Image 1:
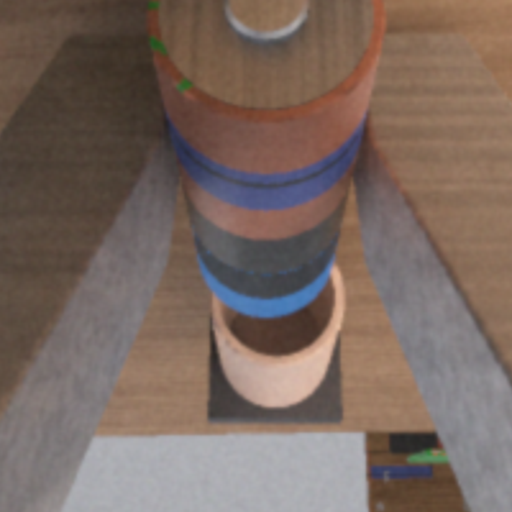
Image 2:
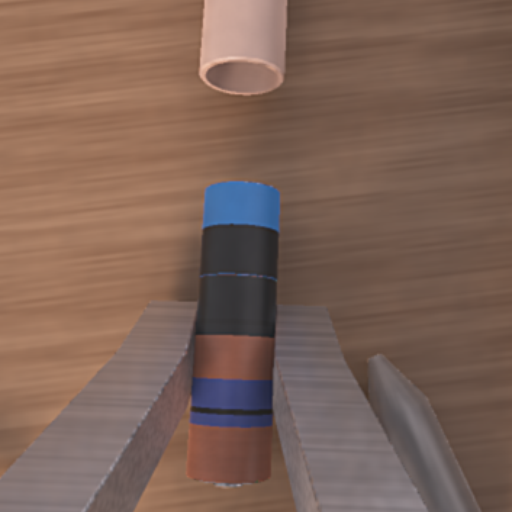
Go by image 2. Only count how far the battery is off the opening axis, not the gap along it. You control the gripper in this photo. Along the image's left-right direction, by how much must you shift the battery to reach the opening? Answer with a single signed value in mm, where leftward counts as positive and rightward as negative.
+1.3 mm
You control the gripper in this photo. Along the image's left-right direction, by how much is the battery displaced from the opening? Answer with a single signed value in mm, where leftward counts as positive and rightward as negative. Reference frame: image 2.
-1.3 mm
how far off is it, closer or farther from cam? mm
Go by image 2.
closer, 0.9 mm
